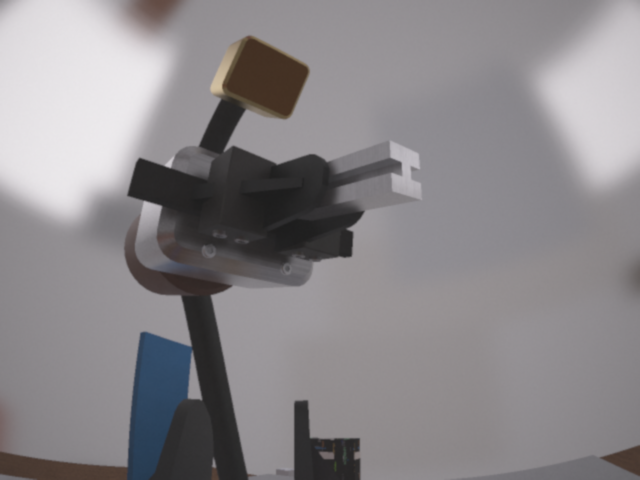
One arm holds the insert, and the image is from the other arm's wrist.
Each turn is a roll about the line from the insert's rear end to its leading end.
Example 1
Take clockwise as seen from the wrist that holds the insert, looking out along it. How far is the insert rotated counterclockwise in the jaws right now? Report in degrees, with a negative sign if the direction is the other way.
-9
